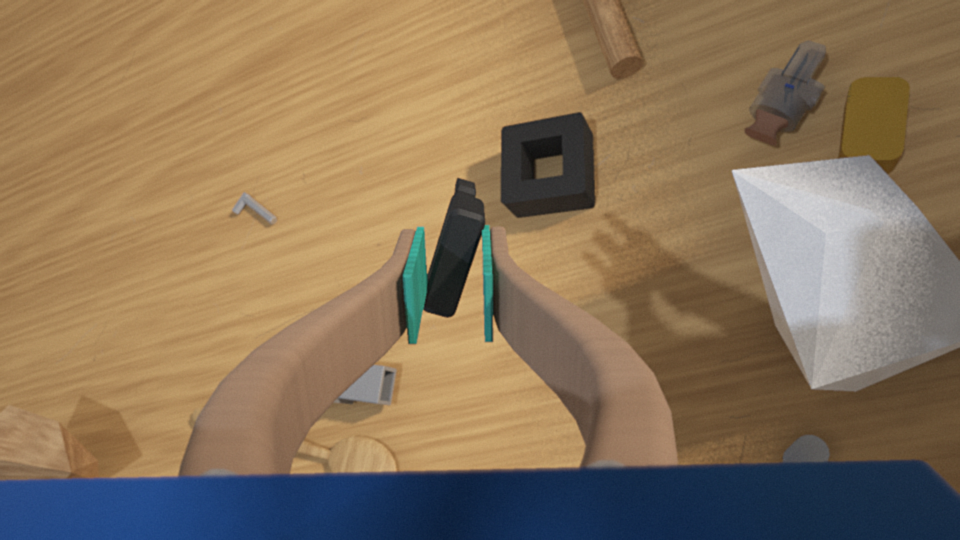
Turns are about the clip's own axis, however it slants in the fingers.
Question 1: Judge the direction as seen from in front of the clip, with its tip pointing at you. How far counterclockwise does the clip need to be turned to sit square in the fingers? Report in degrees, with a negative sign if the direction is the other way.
-19.0
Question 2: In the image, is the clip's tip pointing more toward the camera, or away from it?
Away
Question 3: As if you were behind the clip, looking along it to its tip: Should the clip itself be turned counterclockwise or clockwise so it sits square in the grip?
Counterclockwise
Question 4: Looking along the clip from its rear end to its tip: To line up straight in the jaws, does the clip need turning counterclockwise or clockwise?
Counterclockwise
